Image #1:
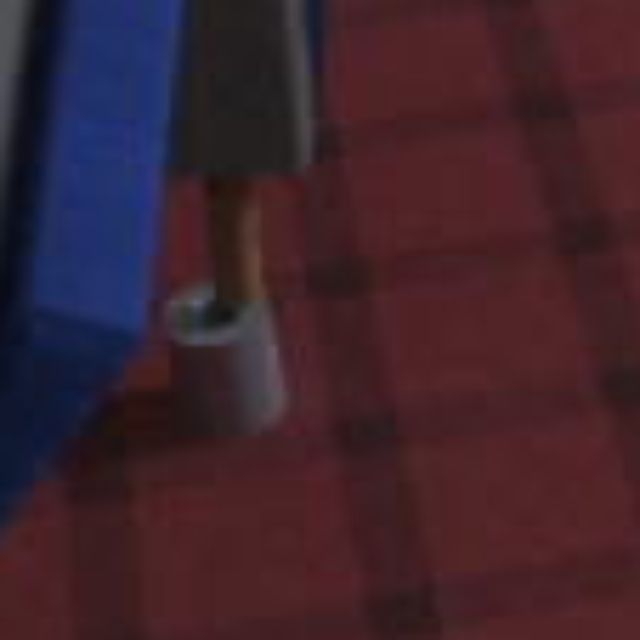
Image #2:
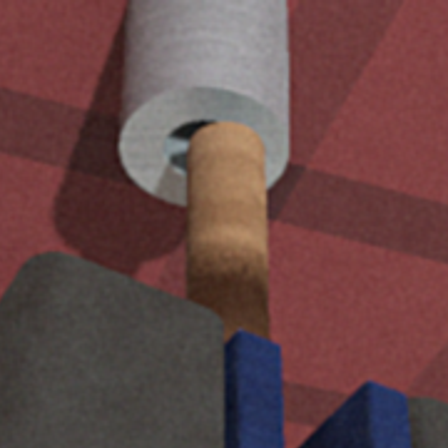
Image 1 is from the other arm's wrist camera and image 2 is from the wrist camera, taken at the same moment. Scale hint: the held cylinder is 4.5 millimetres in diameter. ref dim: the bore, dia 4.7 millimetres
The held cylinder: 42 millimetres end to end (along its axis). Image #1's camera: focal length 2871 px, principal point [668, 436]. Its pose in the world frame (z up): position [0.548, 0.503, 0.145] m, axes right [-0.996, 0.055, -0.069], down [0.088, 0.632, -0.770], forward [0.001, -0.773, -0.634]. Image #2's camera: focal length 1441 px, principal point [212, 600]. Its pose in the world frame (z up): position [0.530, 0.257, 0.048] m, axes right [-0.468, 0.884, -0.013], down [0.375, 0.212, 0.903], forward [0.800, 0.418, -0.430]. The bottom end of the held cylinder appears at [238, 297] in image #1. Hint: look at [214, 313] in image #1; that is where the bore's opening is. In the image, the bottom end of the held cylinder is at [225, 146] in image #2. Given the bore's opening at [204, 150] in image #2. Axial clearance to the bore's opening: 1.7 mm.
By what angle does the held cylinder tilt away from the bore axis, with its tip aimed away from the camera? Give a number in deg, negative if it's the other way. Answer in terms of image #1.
-1.0
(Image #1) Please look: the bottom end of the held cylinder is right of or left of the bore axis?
right
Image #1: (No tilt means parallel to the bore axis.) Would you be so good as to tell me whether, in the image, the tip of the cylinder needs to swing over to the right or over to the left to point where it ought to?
It needs to swing 5.6° over to the right.
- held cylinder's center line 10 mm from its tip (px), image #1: [230, 206]
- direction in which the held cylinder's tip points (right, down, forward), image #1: [-0.02, 0.80, 0.60]
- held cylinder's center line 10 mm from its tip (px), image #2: [226, 274]
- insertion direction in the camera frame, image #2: [0.01, -0.90, 0.43]
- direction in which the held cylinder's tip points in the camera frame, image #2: [0.00, -0.86, 0.52]
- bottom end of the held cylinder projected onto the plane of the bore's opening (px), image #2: [226, 123]
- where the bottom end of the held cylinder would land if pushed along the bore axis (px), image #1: [241, 311]
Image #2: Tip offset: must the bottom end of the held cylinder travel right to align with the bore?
no
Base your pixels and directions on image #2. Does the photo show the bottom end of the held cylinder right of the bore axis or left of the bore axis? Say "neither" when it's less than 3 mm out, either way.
neither
